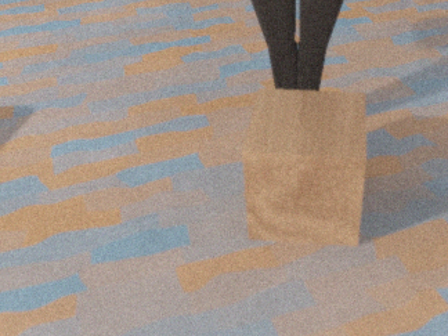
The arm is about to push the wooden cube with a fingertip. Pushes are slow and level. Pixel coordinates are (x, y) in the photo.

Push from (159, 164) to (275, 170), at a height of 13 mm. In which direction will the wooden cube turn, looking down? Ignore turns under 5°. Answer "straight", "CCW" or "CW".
straight
